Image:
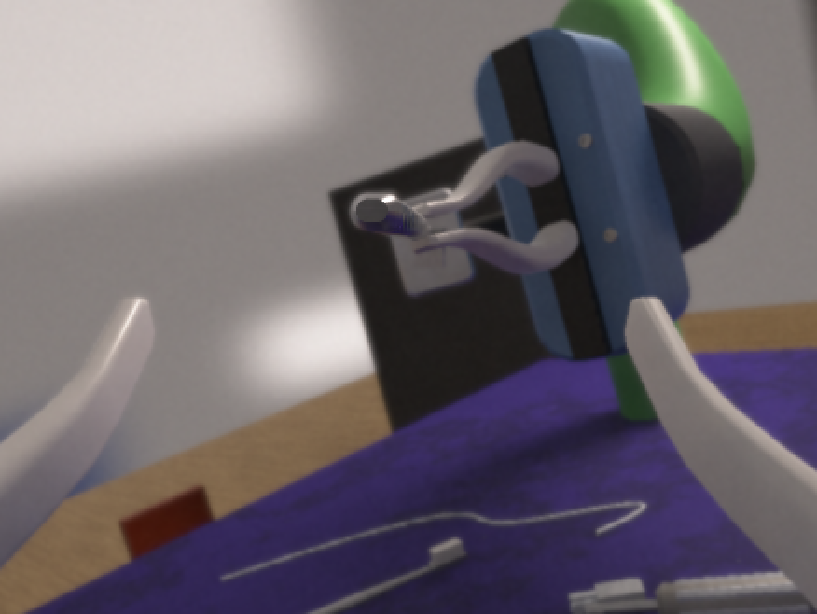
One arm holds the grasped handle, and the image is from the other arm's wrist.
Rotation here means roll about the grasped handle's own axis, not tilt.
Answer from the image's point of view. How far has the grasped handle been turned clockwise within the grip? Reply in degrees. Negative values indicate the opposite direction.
16
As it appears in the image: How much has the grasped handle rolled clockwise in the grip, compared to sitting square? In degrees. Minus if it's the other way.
16
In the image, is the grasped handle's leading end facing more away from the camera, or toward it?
Toward
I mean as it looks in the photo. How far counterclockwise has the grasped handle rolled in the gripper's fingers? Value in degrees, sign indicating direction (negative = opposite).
-16
